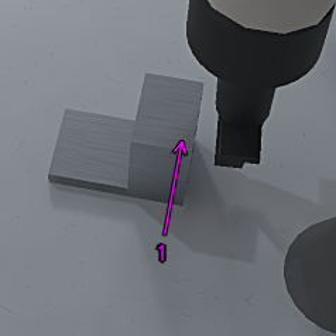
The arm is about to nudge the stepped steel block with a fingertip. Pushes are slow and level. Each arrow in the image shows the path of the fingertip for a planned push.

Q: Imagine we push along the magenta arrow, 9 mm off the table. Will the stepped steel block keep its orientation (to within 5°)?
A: No
